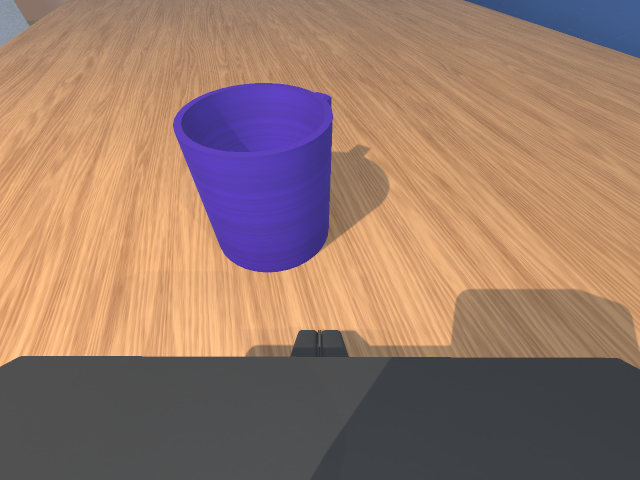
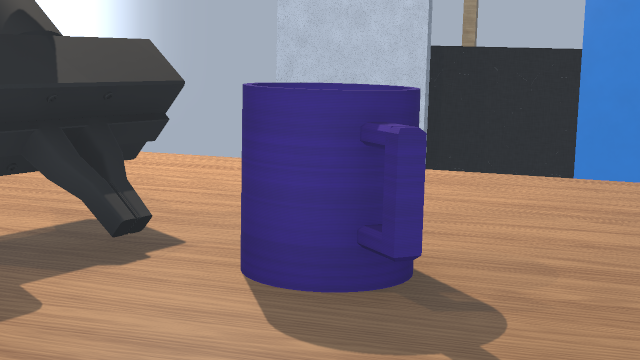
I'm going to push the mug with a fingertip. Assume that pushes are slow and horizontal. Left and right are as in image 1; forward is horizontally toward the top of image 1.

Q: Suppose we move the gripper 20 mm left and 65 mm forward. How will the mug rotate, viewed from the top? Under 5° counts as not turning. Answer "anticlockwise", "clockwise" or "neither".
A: neither

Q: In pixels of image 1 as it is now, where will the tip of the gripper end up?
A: (287, 236)

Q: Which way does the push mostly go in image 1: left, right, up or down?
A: up
